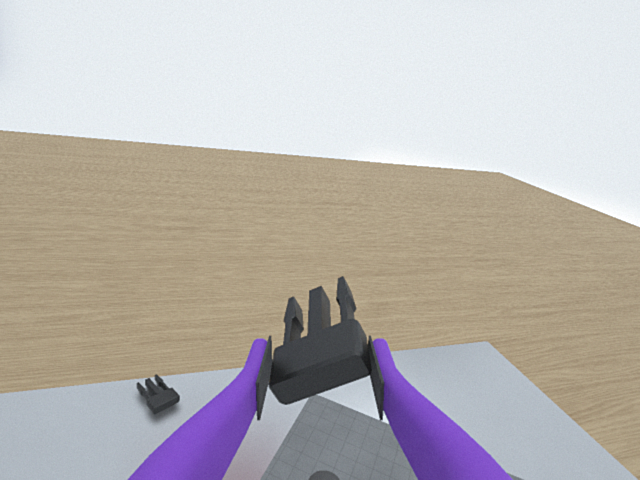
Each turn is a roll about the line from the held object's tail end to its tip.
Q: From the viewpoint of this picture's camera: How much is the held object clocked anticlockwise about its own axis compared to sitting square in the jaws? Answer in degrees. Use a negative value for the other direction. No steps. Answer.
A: 26

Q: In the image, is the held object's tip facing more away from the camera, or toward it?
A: away

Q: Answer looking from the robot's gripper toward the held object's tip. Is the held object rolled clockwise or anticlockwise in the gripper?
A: anticlockwise
